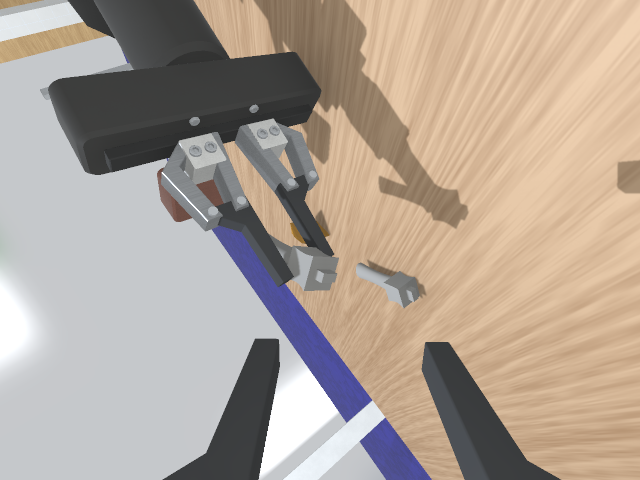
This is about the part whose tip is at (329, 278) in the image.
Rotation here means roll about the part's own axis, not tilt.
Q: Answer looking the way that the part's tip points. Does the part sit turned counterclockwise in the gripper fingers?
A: Yes

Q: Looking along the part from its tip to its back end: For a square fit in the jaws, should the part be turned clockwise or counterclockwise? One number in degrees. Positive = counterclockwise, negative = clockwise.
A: +28

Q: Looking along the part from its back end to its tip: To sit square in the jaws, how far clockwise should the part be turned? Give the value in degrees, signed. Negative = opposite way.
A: +28
